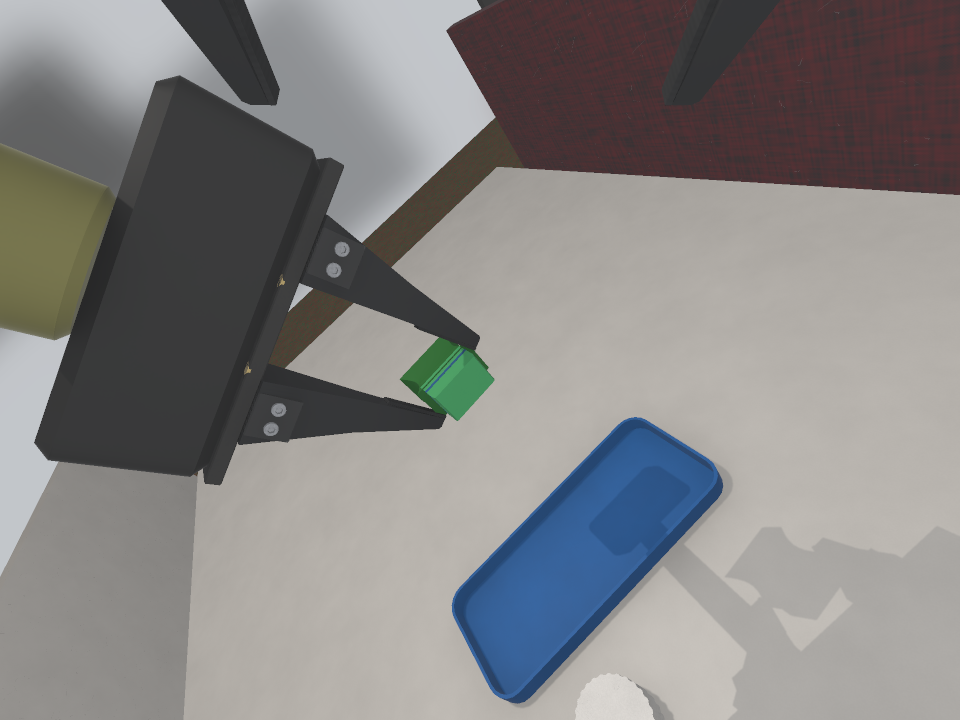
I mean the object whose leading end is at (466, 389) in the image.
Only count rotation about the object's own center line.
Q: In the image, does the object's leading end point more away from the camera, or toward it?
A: Toward
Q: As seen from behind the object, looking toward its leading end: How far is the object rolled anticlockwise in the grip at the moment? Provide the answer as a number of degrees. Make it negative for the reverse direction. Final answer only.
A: +23
